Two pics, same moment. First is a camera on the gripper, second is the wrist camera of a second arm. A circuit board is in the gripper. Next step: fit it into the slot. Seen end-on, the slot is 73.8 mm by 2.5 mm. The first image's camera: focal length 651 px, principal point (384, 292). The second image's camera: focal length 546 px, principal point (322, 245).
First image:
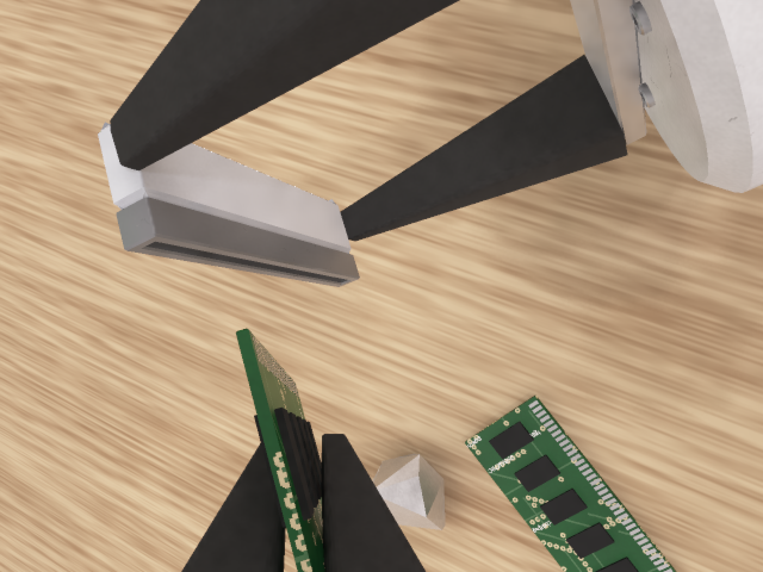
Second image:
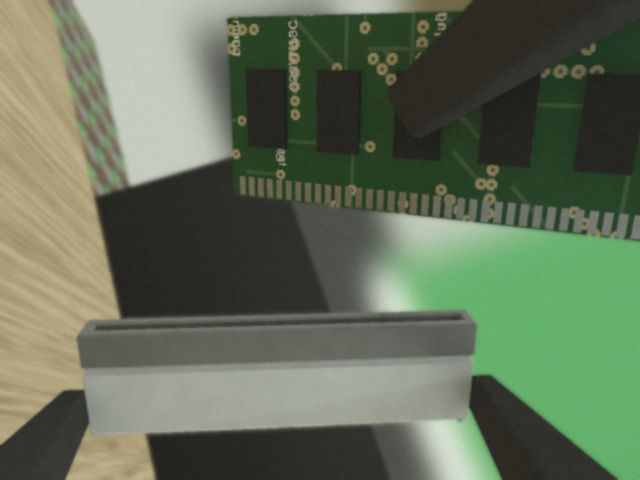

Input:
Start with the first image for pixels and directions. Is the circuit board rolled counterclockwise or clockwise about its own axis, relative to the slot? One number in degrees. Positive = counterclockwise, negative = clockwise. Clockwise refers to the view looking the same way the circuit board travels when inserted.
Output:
-27.7

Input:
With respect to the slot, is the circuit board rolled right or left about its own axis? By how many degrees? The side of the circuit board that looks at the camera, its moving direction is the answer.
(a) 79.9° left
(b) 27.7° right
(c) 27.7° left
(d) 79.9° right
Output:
b

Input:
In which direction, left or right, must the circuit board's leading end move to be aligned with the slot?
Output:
Right

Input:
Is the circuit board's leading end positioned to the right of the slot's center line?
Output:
No

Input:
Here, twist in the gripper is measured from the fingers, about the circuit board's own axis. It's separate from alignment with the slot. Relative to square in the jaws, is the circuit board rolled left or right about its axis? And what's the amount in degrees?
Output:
Left, 3.8°

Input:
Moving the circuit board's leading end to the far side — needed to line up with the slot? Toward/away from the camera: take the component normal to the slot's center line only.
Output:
Yes

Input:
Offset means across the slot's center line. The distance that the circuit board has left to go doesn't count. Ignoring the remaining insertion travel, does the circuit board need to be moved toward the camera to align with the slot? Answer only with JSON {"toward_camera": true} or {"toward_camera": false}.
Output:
{"toward_camera": false}
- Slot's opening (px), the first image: (270, 268)
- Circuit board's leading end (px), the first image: (274, 364)
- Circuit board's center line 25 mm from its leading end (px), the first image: (312, 506)
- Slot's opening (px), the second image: (282, 321)
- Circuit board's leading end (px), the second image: (416, 215)
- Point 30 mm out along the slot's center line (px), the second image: (279, 174)
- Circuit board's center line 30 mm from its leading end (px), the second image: (428, 30)
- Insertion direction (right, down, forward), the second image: [-0.01, 0.95, 0.32]
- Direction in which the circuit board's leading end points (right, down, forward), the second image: [-0.01, 0.95, 0.32]
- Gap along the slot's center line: 24.5 mm
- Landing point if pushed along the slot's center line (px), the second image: (408, 340)
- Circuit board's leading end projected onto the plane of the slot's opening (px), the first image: (240, 236)
